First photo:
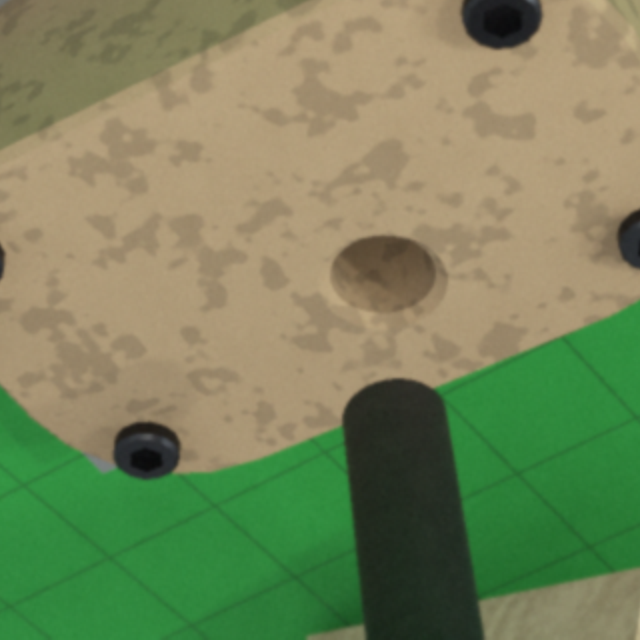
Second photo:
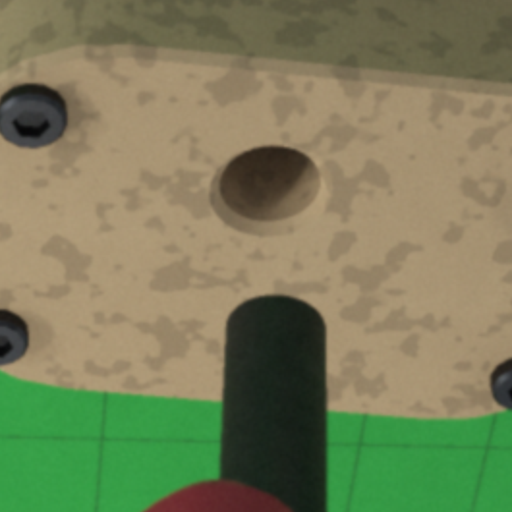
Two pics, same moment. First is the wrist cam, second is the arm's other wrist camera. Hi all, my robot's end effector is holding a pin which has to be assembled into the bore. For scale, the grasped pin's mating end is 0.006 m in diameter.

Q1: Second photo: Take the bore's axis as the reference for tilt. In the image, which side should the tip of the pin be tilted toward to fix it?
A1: Left

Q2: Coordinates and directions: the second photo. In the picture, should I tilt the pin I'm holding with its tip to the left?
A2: Yes

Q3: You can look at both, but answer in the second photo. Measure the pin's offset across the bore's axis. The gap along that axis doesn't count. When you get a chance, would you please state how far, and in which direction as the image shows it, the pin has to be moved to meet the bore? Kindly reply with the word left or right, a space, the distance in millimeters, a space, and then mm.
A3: right 0.7 mm
